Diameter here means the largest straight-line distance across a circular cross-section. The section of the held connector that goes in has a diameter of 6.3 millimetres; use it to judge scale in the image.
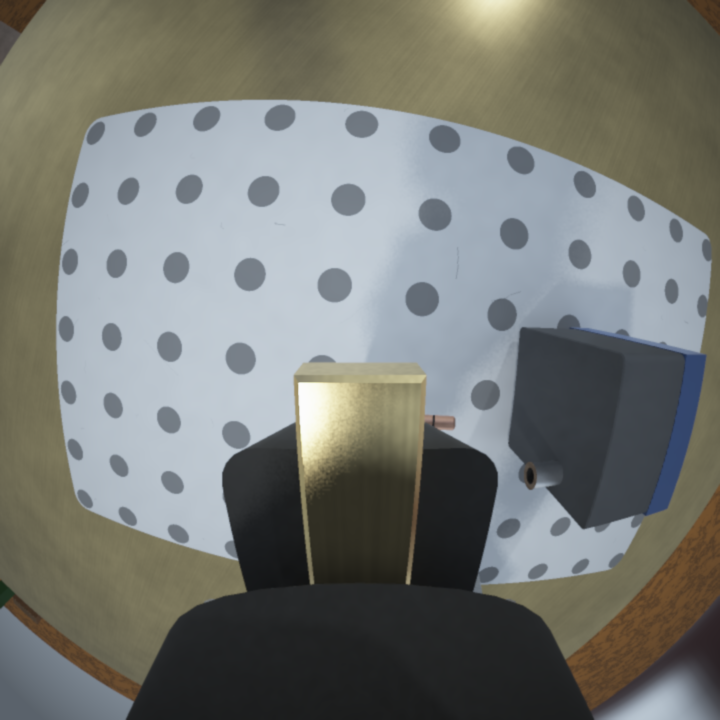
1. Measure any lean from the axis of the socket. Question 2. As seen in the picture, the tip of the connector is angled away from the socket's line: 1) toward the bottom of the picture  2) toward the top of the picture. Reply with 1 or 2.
1

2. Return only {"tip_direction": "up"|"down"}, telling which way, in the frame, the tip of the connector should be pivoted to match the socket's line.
{"tip_direction": "up"}

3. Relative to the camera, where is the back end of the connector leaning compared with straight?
Away from the camera

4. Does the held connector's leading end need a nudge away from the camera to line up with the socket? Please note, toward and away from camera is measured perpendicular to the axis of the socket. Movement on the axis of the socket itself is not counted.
no

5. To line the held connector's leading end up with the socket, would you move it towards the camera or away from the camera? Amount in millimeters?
16.8 mm towards

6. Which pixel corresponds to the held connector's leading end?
(455,423)

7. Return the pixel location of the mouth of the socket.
(530,475)

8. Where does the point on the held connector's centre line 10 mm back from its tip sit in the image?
(432,422)

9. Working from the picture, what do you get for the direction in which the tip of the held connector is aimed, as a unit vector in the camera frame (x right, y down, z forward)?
[0.98, 0.04, -0.21]

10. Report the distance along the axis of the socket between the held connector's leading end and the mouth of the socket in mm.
26.7 mm

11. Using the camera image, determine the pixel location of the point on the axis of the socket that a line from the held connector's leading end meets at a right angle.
(468,481)

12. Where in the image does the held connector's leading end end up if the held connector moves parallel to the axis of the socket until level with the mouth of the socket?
(511,420)
